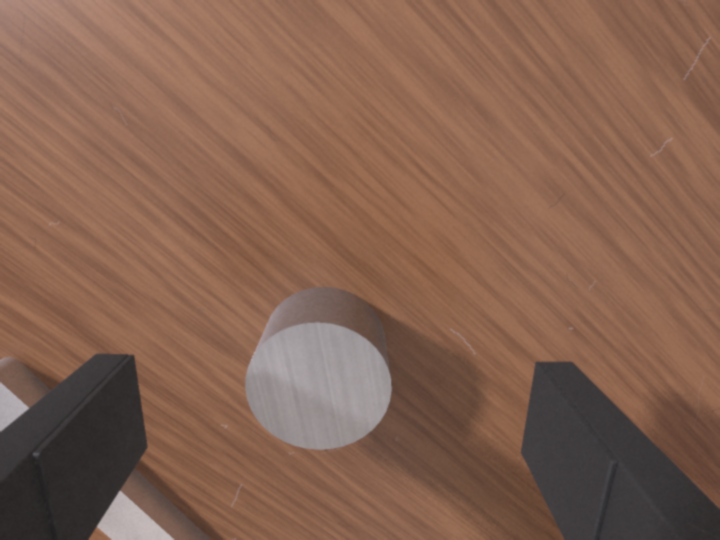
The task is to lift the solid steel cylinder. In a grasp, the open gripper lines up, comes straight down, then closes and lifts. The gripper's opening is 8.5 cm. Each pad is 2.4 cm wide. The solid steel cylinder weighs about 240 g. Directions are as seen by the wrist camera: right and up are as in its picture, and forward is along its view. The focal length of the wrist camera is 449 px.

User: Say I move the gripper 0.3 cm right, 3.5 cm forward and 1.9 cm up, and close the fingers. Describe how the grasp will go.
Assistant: It's held firmly, and lifts cleanly.

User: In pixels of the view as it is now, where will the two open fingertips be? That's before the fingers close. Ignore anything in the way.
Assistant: [210, 303] and [494, 309]

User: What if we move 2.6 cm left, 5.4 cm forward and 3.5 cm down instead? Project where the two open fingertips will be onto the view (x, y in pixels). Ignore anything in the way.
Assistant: [143, 457] and [393, 460]

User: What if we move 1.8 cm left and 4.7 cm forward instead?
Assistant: [156, 359] and [418, 363]

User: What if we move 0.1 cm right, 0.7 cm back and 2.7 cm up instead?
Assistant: [131, 279] and [545, 288]

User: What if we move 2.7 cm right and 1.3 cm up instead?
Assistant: [262, 344] and [646, 351]
